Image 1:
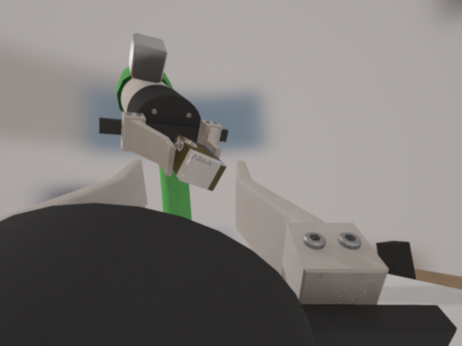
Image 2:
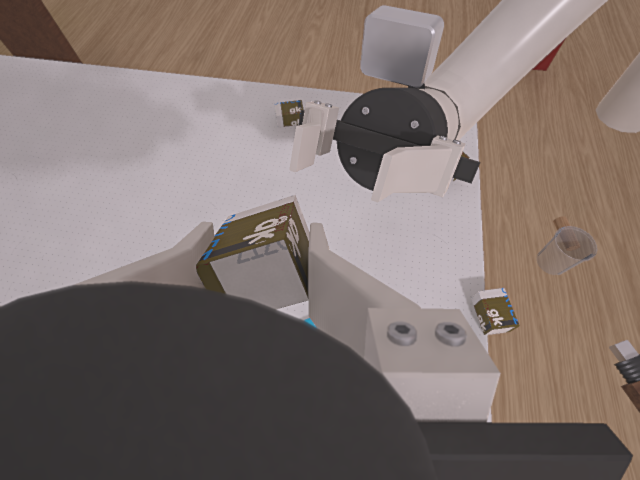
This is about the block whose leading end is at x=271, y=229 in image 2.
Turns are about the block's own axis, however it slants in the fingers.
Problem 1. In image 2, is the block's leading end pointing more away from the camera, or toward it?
Away

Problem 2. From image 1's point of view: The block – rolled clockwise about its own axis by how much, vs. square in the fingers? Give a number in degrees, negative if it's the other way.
19

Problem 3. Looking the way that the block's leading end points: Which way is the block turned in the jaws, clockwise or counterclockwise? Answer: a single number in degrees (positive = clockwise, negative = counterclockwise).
-19

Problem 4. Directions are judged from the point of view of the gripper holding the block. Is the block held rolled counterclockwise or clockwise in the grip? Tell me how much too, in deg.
Counterclockwise, 19°
